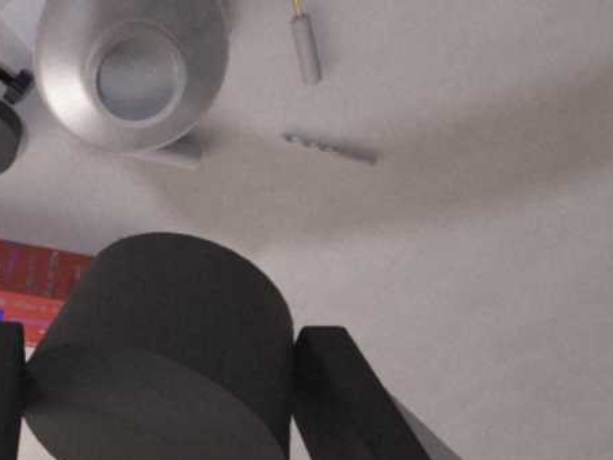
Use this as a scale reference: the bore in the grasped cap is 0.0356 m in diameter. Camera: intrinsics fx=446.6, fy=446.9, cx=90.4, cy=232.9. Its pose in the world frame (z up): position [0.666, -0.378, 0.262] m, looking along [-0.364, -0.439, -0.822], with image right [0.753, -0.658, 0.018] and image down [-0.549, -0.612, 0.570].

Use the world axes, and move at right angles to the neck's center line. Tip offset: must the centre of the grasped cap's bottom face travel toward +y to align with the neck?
yes
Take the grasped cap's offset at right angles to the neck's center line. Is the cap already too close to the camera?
No
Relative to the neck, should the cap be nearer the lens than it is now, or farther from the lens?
Nearer
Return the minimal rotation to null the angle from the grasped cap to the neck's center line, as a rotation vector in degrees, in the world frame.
[15, 18, 0]
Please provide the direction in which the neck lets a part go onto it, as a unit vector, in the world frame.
[0.00, 0.00, -1.00]
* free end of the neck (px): x=137, y=81
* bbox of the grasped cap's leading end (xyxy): [81, 231, 293, 392]
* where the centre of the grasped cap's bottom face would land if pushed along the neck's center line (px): x=132, y=131
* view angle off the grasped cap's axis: 46°
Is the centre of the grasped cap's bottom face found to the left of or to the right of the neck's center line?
left
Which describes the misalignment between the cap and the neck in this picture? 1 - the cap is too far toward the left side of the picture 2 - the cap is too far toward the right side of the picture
1
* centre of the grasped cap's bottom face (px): x=178, y=320
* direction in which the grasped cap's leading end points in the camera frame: [0.37, -0.54, 0.76]
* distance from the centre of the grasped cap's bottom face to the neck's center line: 18 mm
